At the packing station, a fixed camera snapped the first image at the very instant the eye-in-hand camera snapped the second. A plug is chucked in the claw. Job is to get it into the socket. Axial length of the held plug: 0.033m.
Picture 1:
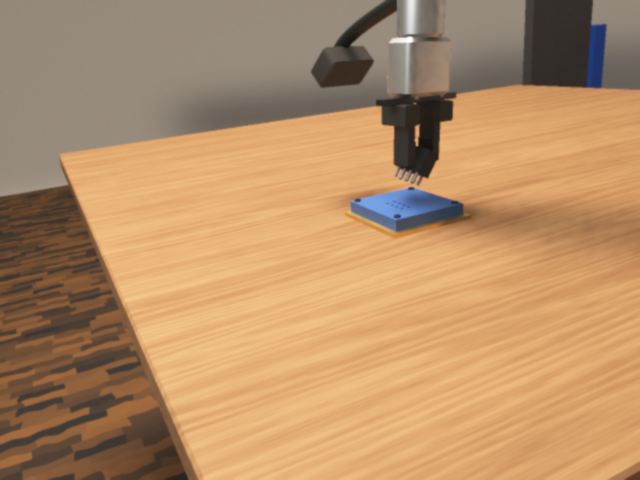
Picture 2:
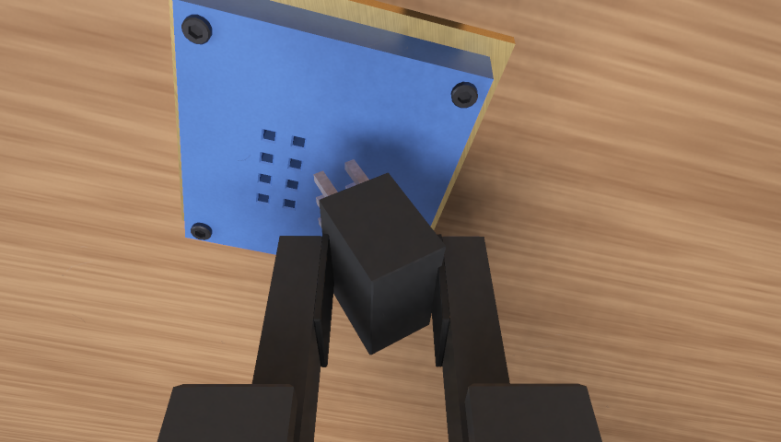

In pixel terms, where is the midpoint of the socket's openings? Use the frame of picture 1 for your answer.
(398, 205)
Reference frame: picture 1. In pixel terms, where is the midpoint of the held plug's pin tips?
(406, 180)
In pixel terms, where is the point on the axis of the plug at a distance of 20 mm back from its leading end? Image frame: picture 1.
(415, 162)
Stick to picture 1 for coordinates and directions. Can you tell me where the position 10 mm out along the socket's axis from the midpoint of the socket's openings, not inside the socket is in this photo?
(397, 194)
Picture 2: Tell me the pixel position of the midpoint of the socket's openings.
(279, 172)
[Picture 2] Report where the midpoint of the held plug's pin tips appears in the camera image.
(336, 203)
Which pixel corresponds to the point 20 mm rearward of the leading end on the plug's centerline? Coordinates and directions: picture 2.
(375, 261)
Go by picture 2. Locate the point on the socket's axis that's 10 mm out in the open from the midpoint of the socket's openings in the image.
(272, 196)
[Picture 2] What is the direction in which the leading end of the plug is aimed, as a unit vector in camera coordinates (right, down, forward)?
[-0.51, -0.69, 0.52]
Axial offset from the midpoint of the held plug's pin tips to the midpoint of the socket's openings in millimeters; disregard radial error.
18.6 mm
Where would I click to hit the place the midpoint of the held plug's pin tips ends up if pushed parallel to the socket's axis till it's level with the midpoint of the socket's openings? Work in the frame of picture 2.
(344, 157)
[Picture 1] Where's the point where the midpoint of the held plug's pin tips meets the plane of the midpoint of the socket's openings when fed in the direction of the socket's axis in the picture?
(406, 199)
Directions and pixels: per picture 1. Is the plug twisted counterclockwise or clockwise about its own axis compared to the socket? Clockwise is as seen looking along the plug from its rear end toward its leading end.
Counterclockwise
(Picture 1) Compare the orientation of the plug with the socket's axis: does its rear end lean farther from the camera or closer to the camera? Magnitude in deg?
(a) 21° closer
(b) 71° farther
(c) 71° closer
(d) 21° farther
d
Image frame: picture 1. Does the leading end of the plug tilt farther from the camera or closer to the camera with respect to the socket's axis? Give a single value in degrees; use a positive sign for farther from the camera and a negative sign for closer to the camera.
-21
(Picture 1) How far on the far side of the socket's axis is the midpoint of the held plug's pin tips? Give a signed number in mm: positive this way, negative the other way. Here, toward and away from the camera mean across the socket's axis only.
+18.2
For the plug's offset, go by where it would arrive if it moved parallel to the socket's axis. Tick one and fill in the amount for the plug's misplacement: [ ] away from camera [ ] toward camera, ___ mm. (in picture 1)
Away from camera, 18.2 mm
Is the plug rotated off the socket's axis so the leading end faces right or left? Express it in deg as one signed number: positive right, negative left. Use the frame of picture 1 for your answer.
-27
